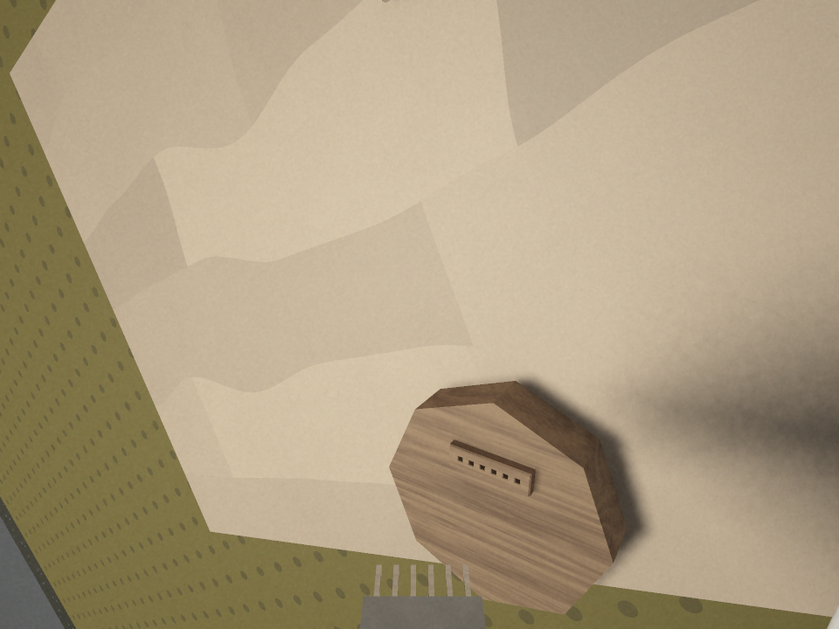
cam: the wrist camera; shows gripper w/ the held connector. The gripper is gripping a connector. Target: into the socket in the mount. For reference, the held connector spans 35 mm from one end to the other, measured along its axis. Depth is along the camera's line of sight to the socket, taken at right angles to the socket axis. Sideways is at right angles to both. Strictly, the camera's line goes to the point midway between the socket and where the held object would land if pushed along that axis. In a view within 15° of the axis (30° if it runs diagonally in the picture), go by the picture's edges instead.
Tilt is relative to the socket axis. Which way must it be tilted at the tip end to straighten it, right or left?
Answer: right
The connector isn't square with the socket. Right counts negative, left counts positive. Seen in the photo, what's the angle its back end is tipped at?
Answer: -29°
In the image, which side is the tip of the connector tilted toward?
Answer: Left
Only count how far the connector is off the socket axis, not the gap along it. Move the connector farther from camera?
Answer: Yes
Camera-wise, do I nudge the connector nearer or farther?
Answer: farther
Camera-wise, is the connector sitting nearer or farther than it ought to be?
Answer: nearer
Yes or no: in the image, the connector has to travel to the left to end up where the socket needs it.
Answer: Yes
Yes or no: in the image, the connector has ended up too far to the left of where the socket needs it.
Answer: No
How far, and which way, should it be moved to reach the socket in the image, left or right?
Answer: 2.3 mm left
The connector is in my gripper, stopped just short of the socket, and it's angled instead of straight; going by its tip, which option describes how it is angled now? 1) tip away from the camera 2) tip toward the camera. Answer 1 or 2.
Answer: 1
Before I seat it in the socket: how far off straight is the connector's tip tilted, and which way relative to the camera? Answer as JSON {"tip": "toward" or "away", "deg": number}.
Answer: {"tip": "away", "deg": 18}
